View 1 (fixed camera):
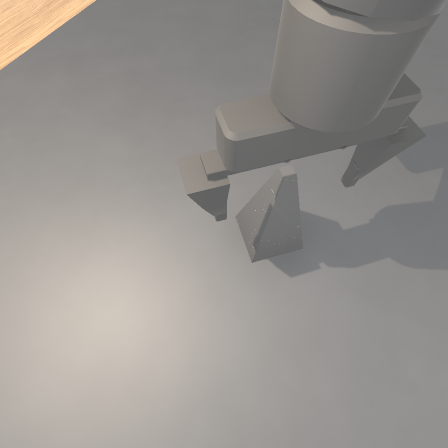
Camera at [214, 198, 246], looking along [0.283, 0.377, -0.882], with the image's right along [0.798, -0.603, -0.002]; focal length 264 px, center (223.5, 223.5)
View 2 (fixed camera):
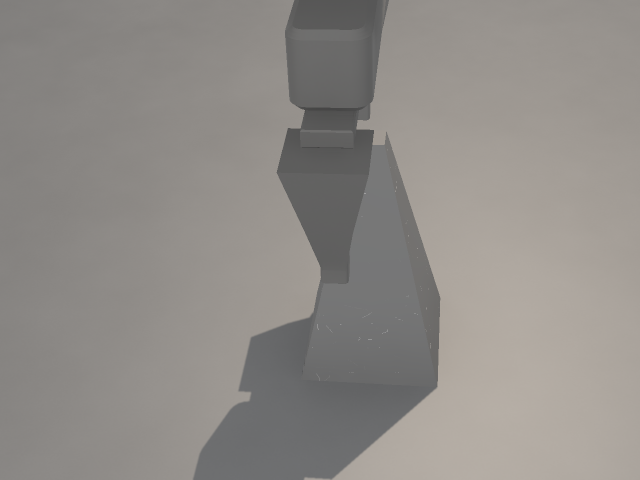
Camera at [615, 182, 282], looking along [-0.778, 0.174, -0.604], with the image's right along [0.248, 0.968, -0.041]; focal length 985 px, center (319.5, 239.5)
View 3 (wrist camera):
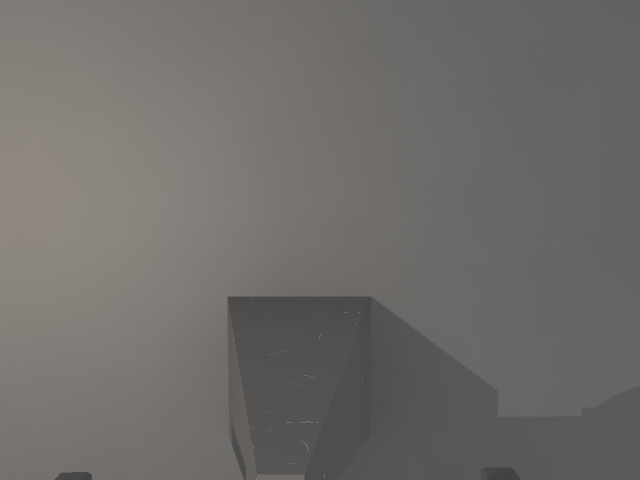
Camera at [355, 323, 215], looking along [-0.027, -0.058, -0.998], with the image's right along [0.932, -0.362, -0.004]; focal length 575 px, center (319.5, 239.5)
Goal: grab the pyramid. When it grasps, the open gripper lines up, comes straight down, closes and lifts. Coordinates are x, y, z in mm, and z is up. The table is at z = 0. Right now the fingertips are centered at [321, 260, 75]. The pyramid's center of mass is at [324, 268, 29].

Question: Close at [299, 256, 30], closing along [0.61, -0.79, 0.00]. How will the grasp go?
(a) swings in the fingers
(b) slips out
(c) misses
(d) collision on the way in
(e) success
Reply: b
